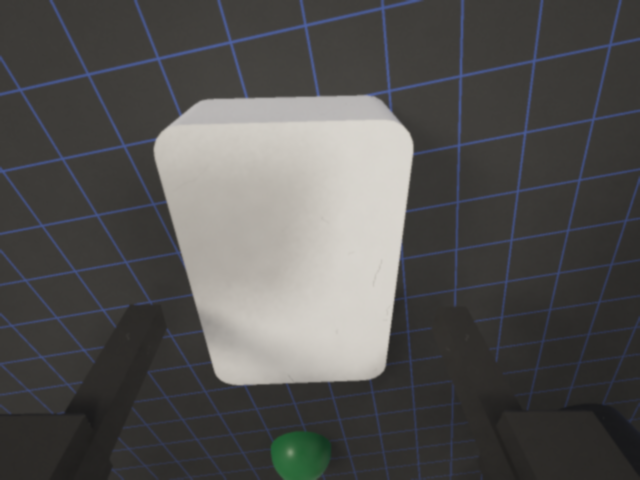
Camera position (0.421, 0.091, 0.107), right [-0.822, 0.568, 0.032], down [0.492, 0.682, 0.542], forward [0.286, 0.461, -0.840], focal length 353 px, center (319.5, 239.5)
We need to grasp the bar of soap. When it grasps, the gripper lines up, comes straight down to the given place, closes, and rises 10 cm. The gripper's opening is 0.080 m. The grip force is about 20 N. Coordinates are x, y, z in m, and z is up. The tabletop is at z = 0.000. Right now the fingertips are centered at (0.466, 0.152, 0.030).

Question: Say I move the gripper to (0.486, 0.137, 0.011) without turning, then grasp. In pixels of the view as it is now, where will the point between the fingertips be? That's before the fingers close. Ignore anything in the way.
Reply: (231, 273)

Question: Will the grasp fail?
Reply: Yes

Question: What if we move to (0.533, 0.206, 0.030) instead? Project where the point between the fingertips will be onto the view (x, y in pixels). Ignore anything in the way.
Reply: (251, 455)

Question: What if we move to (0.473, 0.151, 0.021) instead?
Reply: (284, 298)

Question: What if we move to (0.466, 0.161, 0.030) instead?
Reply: (318, 329)

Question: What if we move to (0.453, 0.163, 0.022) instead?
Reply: (357, 297)
